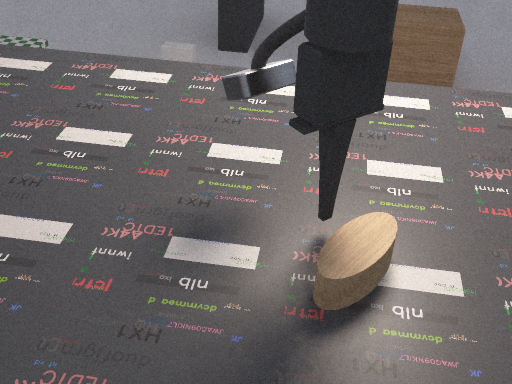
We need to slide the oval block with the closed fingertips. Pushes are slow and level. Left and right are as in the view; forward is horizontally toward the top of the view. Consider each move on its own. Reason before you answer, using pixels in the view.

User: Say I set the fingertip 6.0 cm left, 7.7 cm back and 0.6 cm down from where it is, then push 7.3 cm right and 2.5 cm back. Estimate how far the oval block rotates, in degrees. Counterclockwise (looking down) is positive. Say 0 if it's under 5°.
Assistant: Center of mass: [356, 258]
Path: [262, 276] to [351, 299]
Looking along the push, its line passes 4.4 cm right of the center of mass.
Pushing on the right turns it counterclockwise.
Answer: 31

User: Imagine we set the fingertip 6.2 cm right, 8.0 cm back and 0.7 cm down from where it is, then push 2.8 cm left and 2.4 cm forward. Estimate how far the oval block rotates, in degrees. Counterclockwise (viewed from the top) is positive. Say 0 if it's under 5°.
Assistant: Center of mass: [356, 258]
Path: [405, 283] to [368, 264]
Looking along the push, its line passes 1.0 cm right of the center of mass.
Pushing on the right turns it counterclockwise.
Answer: 12

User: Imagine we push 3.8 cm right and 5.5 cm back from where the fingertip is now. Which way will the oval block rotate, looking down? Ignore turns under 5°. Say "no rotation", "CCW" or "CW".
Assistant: Center of mass: [356, 258]
Path: [324, 218] to [373, 256]
Looking along the push, its line passes 1.6 cm left of the center of mass.
Pushing on the left turns it clockwise.
Answer: CW
